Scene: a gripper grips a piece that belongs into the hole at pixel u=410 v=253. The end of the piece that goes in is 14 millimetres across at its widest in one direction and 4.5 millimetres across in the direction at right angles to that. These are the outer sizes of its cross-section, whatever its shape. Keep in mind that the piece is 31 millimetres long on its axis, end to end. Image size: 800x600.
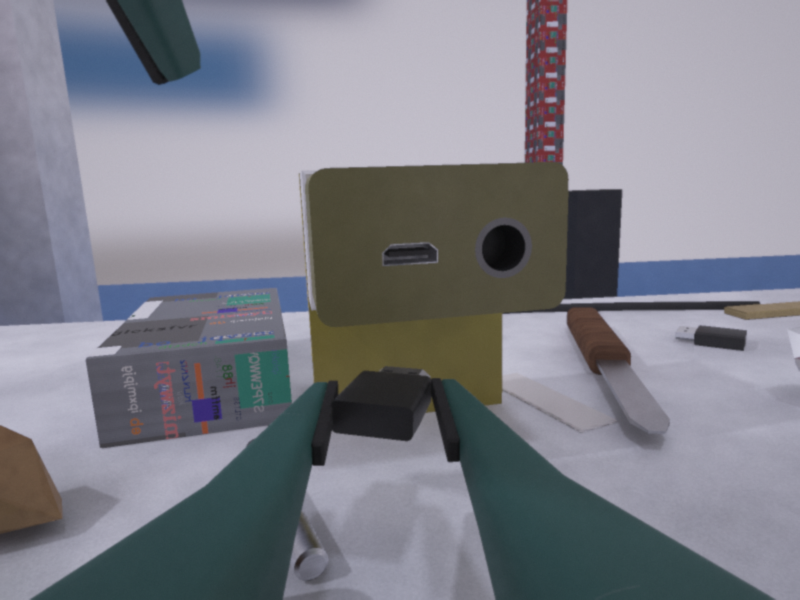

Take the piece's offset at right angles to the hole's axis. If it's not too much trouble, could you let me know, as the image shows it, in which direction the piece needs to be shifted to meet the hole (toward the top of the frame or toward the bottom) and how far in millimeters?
Toward the top of the frame, 30.2 mm
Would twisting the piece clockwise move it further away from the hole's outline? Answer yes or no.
Yes
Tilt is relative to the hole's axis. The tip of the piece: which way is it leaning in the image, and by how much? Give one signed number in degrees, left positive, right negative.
-25°
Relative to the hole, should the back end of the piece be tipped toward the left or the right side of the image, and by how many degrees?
Toward the right side, 25 degrees
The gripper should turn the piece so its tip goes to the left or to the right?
So the tip goes to the left.
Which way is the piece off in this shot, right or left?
It's off to the left.
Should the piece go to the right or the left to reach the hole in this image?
The right
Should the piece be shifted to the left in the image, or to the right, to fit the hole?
It should be shifted to the right.
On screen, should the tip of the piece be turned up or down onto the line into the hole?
up
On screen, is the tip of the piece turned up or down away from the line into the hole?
down
